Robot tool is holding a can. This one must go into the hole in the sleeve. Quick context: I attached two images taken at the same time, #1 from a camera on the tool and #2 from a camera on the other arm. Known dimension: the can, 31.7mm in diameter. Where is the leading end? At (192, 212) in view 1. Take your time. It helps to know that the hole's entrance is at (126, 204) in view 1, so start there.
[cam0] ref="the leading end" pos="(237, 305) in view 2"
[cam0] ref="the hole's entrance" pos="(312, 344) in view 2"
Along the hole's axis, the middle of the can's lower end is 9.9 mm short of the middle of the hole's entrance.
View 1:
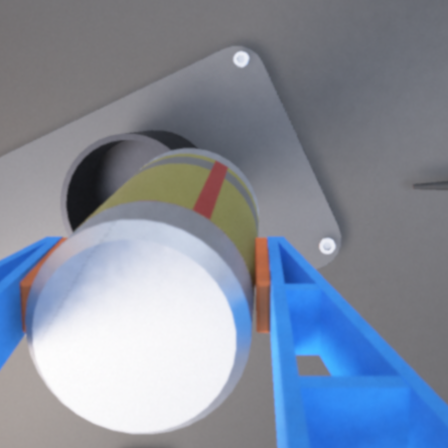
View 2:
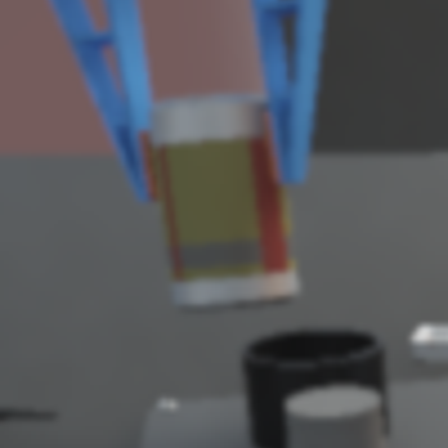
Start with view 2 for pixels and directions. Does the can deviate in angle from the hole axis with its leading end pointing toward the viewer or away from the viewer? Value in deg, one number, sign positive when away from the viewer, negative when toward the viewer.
-9

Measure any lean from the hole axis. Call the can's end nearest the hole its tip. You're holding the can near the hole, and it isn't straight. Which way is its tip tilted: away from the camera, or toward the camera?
toward

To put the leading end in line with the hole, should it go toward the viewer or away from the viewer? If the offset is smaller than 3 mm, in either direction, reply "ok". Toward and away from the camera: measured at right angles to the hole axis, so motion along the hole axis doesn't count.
Toward

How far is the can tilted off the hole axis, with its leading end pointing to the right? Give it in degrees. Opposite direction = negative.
1

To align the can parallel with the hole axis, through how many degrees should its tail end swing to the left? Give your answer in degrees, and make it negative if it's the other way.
-1

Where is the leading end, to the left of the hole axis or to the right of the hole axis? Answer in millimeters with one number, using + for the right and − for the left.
-18.2

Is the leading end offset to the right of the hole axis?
No
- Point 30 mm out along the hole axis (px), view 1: (71, 231)
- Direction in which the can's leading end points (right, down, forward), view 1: [0.04, -0.12, 0.99]
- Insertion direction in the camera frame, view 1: [0.12, 0.01, 0.99]
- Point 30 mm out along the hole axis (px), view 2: (302, 227)
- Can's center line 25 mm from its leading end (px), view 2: (224, 206)
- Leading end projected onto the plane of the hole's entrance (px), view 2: (241, 342)
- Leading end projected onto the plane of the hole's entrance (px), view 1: (201, 204)
